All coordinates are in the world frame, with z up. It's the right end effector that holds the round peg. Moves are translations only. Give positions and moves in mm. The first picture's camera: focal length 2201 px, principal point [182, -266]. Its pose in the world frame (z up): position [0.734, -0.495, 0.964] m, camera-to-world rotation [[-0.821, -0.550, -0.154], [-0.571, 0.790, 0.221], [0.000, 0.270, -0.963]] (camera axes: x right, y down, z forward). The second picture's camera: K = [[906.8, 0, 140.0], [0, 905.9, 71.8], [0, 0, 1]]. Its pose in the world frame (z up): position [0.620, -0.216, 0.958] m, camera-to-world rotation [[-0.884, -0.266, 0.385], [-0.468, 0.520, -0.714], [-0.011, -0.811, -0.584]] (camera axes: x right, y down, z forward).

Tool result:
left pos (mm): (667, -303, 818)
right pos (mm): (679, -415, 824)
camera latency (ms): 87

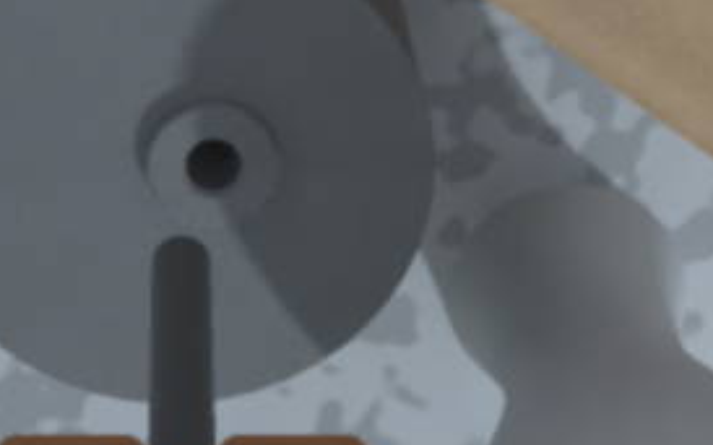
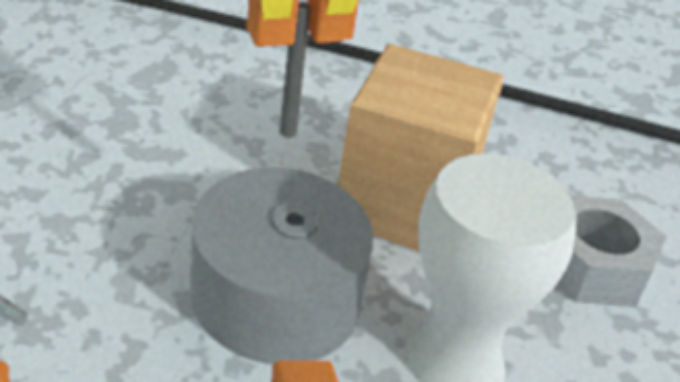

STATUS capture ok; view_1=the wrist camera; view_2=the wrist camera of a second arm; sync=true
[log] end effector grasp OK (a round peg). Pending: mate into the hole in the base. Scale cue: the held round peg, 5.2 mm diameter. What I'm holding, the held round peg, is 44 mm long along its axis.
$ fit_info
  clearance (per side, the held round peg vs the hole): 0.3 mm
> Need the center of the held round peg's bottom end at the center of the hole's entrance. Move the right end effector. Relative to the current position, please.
(-6, 3, -29)
